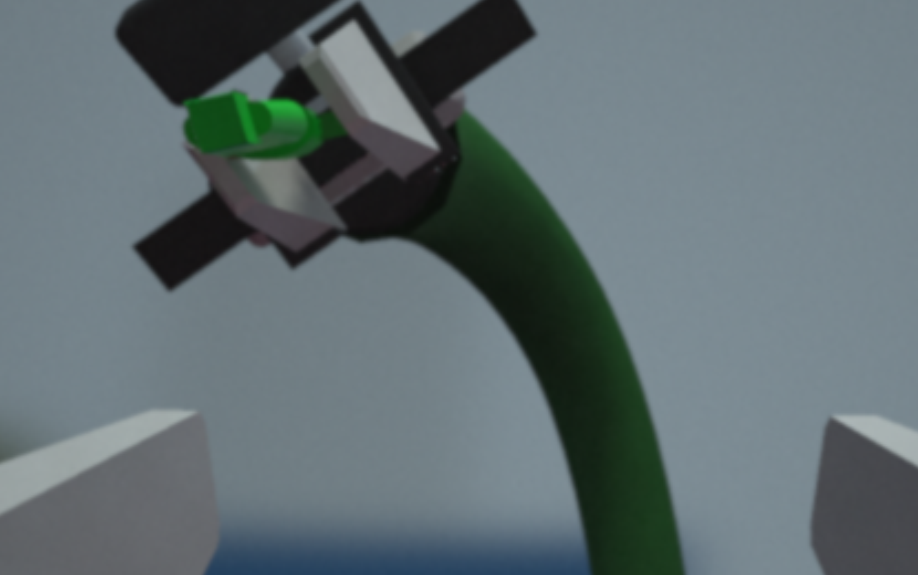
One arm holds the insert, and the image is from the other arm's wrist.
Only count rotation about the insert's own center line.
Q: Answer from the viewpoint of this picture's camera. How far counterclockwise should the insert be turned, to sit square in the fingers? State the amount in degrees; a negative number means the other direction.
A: 21
